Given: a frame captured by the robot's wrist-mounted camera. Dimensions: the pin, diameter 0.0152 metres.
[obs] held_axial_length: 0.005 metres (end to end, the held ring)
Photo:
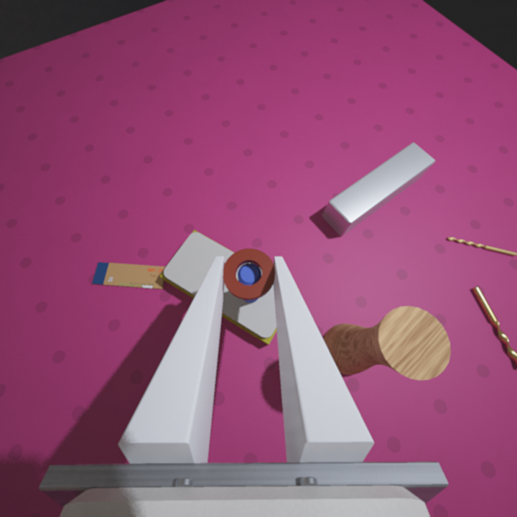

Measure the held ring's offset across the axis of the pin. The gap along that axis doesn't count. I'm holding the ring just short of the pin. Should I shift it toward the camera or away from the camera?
I should shift it away from the camera.
